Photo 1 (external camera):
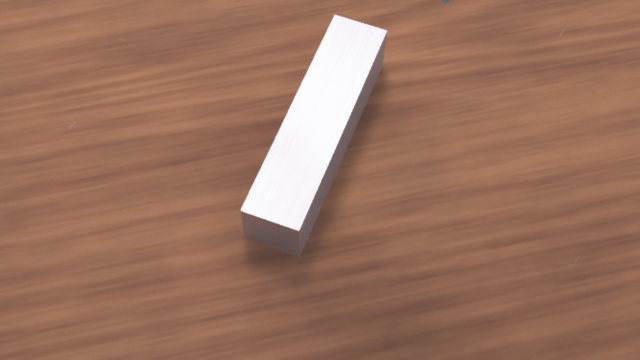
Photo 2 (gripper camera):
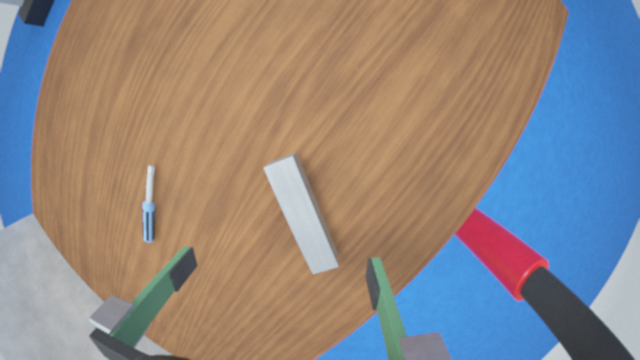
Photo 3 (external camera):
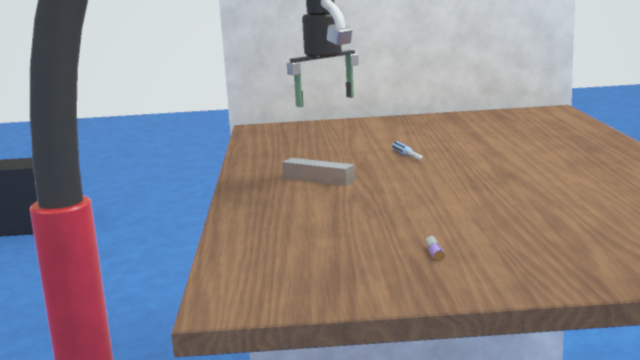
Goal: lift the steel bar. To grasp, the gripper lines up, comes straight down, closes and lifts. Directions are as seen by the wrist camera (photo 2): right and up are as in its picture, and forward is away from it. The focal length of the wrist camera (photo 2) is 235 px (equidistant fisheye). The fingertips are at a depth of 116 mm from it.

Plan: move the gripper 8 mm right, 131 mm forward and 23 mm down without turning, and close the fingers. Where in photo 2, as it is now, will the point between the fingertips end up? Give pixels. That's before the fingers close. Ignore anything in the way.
(305, 242)

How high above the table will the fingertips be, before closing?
14 mm

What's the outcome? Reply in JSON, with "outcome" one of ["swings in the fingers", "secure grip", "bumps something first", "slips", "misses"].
{"outcome": "swings in the fingers"}
